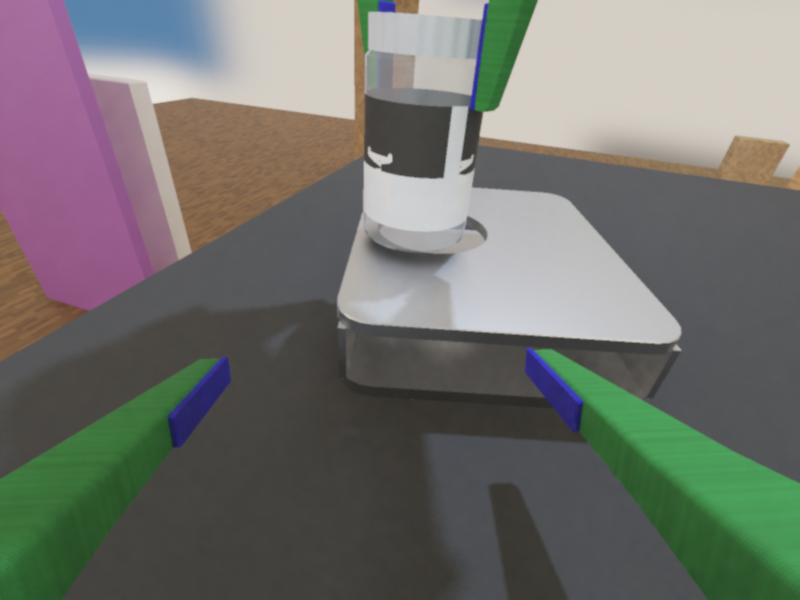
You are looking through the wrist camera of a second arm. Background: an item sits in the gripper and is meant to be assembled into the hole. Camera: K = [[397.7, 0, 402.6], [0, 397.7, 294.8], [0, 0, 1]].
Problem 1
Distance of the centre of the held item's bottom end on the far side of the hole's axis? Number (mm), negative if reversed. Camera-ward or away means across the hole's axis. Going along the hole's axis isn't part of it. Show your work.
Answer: Leading end at (413, 231), hole at (432, 227)
Gap along the axis ≈ 2.8 mm
Pushed straight in, it lands at (412, 236)
Its miss has a component of 10.1 px towards the camera
Scale that way ≈ 0.79 px/mm
Offset = 10.1 / 0.79 = 12.8 mm
Final answer: -12.8
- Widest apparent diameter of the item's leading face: 92 px
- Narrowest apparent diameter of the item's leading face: 39 px
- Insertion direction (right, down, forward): [-0.06, 0.83, 0.55]
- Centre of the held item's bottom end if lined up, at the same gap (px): (433, 223)
